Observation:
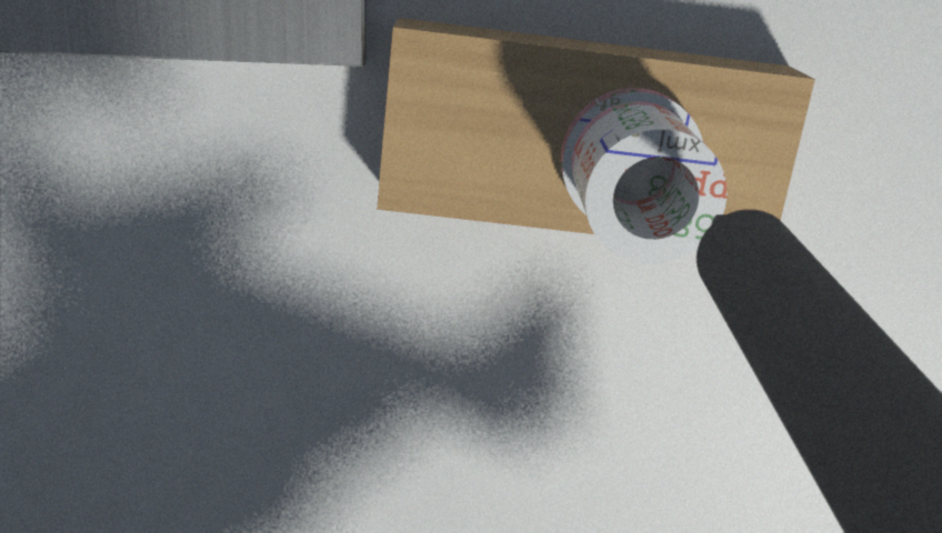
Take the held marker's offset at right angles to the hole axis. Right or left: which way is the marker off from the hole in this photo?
It's off to the right.
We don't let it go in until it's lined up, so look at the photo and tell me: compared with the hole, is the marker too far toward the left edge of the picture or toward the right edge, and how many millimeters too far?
Toward the right edge, 9.5 mm
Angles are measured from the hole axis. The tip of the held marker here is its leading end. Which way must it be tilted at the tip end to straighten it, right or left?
left
